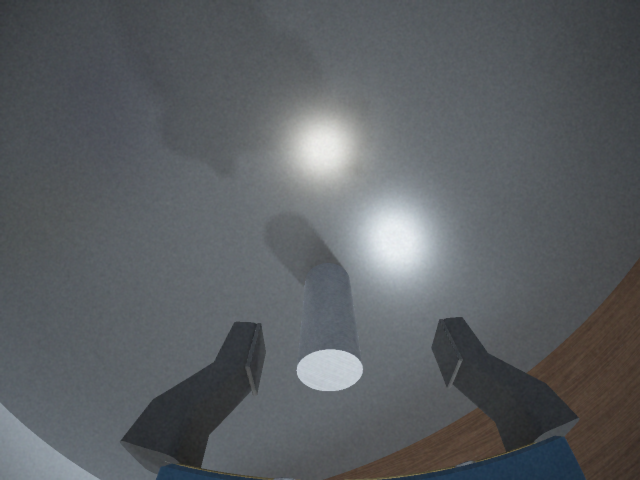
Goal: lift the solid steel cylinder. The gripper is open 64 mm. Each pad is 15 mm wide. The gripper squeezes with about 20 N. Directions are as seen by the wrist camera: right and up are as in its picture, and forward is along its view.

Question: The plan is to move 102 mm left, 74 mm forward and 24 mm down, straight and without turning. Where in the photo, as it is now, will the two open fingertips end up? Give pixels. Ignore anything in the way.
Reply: (145, 325) and (228, 333)

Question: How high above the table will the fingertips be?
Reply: 43 mm

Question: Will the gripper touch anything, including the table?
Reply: Yes

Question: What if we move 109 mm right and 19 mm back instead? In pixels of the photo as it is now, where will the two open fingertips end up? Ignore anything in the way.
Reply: (551, 334) and (630, 312)

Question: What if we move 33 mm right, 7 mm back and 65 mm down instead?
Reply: (349, 479) and (485, 457)

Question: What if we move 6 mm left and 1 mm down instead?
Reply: (248, 339) and (420, 337)

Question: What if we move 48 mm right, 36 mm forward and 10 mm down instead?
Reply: (376, 334) and (488, 324)
